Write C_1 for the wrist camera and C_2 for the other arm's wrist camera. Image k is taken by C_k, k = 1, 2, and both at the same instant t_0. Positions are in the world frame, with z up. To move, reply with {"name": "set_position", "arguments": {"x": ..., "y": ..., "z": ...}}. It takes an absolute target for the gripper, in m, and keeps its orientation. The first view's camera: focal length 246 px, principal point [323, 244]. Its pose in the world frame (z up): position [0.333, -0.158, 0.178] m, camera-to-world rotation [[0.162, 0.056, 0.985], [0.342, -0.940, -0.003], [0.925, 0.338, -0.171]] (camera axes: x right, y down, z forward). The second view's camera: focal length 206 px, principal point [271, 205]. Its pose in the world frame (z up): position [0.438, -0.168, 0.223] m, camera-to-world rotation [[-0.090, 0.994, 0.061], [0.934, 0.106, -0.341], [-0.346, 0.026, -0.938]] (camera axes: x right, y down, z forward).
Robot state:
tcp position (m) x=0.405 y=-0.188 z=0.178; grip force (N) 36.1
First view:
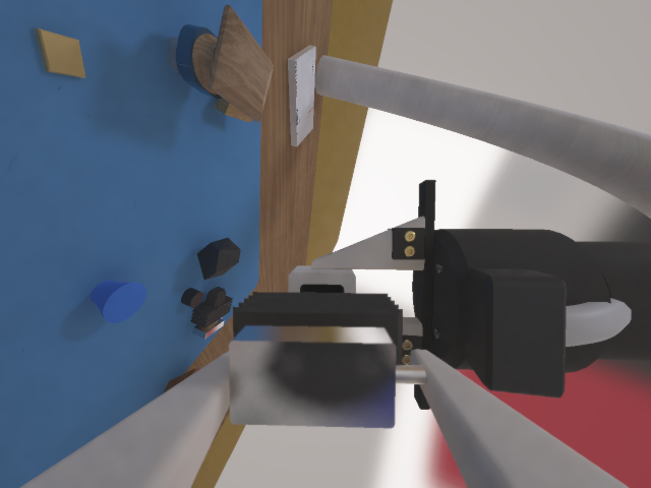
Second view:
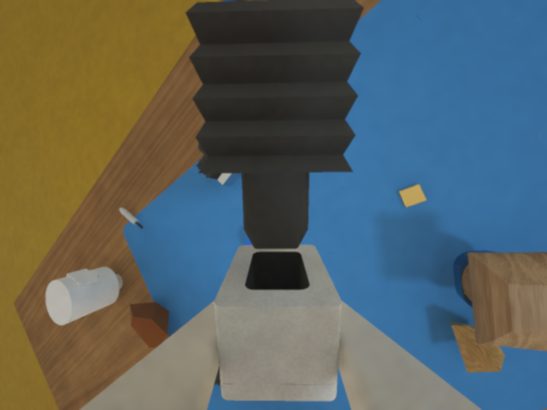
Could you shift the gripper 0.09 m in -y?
{"name": "set_position", "arguments": {"x": 0.405, "y": -0.278, "z": 0.178}}
